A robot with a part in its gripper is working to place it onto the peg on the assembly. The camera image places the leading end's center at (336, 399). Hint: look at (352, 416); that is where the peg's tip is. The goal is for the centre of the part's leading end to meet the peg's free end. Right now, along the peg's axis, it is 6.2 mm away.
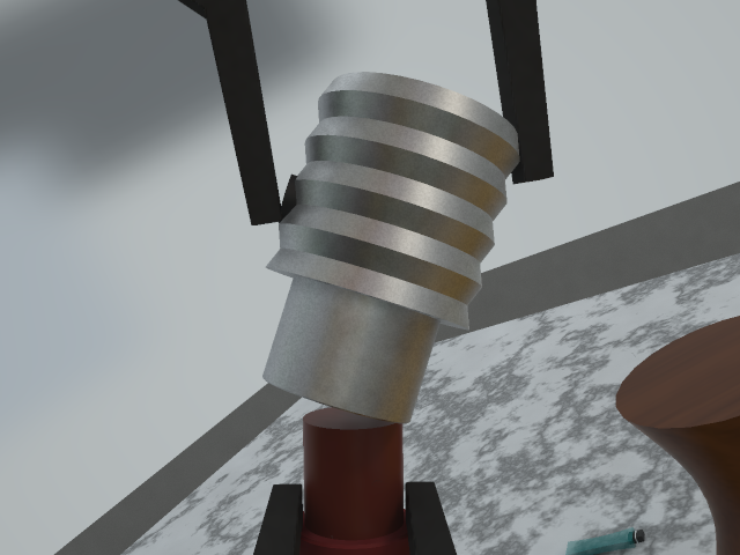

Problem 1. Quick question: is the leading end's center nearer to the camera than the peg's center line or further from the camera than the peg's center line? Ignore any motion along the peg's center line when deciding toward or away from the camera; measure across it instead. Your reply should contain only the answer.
Nearer
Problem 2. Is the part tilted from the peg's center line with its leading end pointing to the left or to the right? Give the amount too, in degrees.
Left, 18.0 degrees
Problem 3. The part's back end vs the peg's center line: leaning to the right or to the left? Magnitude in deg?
Right, 18.0 degrees
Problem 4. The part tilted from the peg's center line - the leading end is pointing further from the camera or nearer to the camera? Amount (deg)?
Nearer, 6.2 degrees
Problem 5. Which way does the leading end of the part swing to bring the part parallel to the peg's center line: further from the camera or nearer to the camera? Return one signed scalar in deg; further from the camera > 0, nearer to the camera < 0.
6.2
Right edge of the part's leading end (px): (409, 422)
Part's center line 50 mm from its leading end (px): (406, 171)
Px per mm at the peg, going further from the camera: 1.1
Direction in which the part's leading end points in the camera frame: [-0.29, 0.95, -0.06]
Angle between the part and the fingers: 27.2 degrees
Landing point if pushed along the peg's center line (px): (336, 429)
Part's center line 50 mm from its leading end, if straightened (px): (332, 156)
